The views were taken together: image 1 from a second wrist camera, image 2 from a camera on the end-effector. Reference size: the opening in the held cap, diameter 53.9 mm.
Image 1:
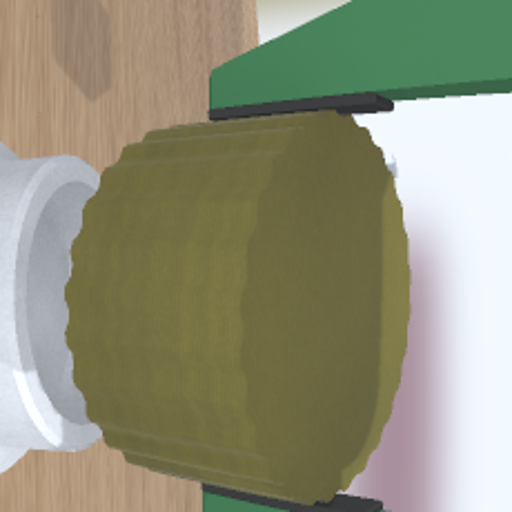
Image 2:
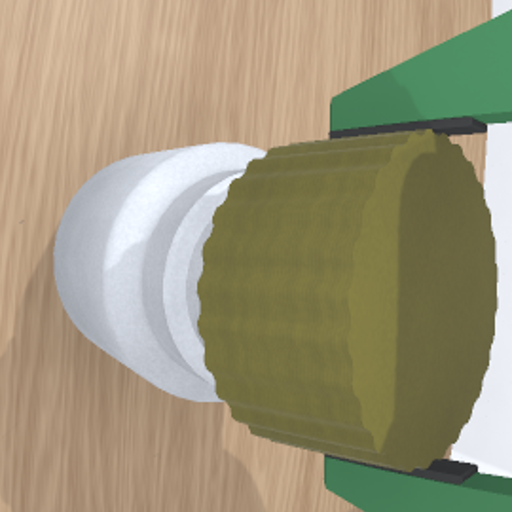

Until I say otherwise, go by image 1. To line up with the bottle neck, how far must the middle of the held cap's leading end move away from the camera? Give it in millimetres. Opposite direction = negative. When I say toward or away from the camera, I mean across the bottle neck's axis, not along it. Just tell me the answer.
-3.6

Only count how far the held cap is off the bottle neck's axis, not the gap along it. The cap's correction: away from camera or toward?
Toward the camera.

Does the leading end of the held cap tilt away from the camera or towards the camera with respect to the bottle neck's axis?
Away

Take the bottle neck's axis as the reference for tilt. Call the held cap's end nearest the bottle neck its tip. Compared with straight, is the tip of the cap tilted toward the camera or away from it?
The tip is tilted 19° away from the camera.

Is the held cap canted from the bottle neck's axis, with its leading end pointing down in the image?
No

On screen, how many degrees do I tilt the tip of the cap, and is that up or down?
4°, down
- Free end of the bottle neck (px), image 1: (85, 302)
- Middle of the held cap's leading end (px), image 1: (187, 299)
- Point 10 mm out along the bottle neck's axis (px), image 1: (139, 301)
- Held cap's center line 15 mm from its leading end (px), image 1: (262, 304)
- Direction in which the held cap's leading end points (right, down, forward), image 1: [-0.75, -0.01, 0.67]
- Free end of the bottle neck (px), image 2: (273, 284)
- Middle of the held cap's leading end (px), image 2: (304, 293)
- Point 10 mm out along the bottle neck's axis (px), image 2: (298, 290)
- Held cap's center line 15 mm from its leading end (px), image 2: (369, 297)
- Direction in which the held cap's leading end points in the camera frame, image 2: [-0.75, -0.01, 0.67]
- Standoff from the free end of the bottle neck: 17.5 mm
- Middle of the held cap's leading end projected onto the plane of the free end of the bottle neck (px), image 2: (259, 283)
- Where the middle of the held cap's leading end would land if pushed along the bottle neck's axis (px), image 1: (94, 302)

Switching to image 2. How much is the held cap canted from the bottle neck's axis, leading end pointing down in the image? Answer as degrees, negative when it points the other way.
7

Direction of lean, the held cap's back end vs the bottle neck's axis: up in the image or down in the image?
Up

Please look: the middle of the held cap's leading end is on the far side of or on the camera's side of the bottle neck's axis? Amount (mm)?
3.5 mm to the camera's side
